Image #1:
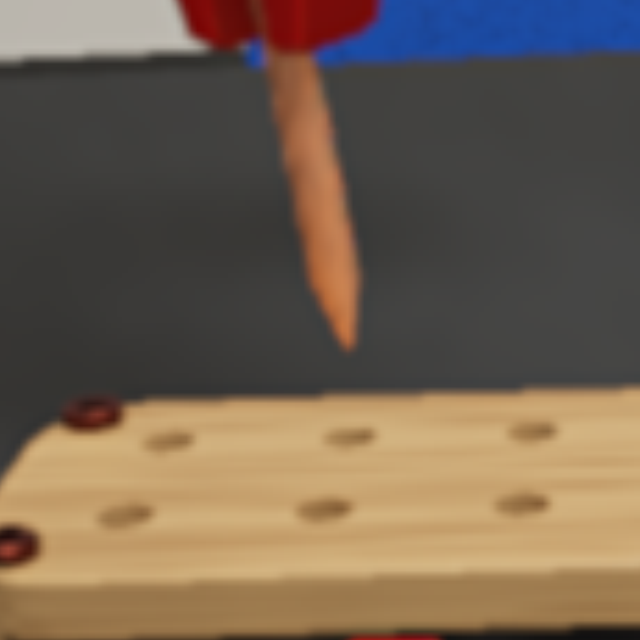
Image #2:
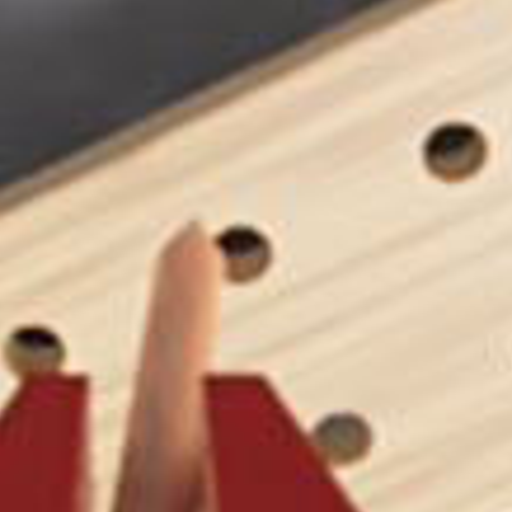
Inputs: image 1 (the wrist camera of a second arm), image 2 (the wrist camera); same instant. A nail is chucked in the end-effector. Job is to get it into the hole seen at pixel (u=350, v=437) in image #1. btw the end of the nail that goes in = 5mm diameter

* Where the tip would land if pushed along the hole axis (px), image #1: [354, 412]
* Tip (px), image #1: [349, 345]
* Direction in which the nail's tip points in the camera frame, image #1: [0.13, 0.93, 0.34]
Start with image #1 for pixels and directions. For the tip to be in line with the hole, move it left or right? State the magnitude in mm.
0.6 mm left
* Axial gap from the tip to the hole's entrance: 7.6 mm
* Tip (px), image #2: [195, 220]
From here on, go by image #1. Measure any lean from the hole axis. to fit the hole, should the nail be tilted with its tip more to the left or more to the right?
left
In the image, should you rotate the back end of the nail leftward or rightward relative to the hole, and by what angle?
Rightward, 7°
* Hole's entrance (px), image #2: [240, 254]
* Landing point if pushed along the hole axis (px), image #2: [192, 183]
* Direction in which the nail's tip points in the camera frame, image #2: [0.09, -0.39, 0.92]
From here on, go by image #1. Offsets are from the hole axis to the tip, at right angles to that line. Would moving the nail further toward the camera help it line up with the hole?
Yes
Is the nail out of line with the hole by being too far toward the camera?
No
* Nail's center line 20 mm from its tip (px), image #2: [175, 358]
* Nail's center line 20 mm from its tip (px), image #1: [312, 166]
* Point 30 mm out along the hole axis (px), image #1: [328, 158]
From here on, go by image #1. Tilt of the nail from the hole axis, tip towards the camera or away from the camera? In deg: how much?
0°
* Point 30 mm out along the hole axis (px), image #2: [264, 442]
